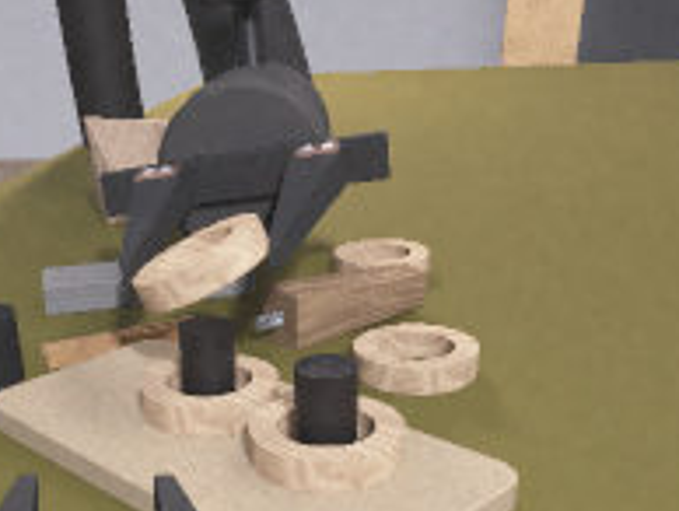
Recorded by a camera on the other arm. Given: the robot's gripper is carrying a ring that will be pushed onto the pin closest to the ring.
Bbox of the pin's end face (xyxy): [178, 316, 234, 335]
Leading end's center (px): (208, 277)
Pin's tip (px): (206, 325)
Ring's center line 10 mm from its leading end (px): (193, 249)
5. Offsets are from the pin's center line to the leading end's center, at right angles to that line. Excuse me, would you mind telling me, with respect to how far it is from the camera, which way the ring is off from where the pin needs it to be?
Too far from the camera
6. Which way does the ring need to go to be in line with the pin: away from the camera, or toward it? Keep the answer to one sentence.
It needs to go toward the camera.
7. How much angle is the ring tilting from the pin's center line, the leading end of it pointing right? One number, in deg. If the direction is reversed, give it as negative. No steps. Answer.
24
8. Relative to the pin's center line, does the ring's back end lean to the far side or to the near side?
Far side
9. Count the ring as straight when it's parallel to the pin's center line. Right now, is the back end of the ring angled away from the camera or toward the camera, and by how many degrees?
Away from the camera, 3 degrees
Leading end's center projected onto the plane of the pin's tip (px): (209, 312)
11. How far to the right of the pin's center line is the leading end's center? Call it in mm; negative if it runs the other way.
1
